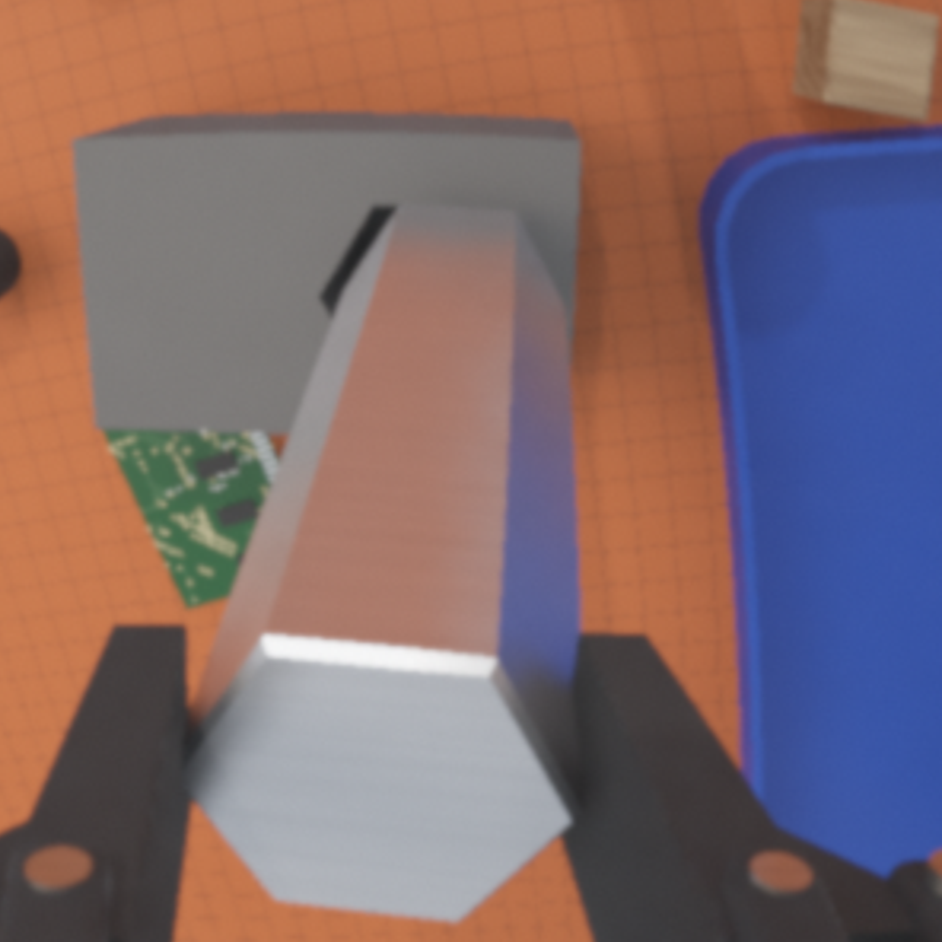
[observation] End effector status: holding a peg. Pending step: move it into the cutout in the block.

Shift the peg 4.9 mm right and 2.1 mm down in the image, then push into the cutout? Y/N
No. That move goes the wrong way. Tilt the peg's tail end 9° up in the image, pivoting on its tip. Shift the peg 4.9 mm left and 2.1 mm down in the image. Then push it straight in.
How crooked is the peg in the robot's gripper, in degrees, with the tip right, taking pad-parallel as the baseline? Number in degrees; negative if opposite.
10
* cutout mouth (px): (429, 300)
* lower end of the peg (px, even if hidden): (454, 295)
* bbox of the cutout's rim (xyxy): [325, 204, 534, 394]
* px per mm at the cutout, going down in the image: 5.0
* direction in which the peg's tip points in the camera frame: [0.19, -0.65, 0.74]
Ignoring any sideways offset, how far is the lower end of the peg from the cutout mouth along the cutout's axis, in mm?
Hard to tell when looking along the axis: roughly 0 to 17 mm. A side view would help.
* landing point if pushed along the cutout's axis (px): (455, 292)
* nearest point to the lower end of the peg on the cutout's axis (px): (428, 304)
